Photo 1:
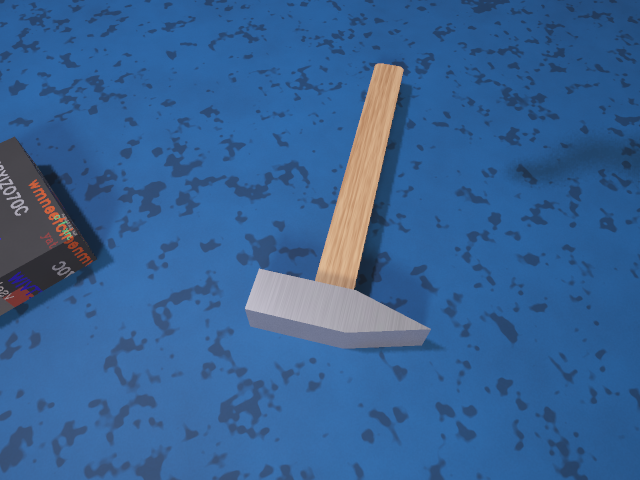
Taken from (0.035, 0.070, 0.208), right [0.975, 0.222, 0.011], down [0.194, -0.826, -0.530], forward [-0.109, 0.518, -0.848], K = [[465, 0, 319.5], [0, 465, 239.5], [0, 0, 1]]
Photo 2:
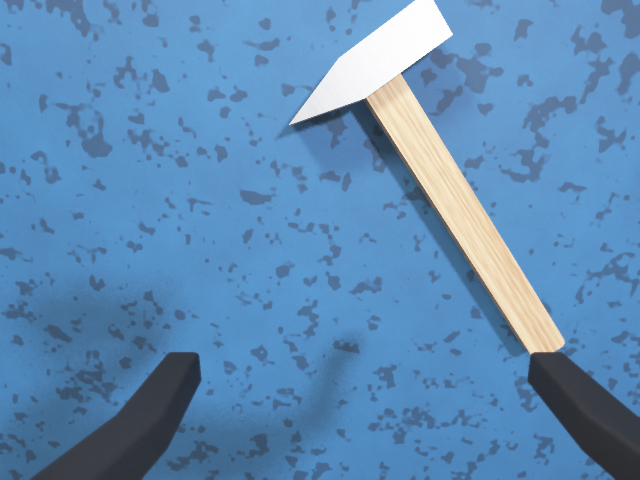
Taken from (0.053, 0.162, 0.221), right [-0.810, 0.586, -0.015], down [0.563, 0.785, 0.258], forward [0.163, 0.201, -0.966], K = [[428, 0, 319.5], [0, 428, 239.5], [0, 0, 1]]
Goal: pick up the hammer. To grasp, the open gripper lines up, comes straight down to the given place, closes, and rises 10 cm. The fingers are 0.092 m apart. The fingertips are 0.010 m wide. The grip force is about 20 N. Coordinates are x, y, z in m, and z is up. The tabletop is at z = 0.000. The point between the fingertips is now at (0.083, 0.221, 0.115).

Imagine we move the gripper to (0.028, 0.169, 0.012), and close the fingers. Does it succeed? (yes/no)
yes
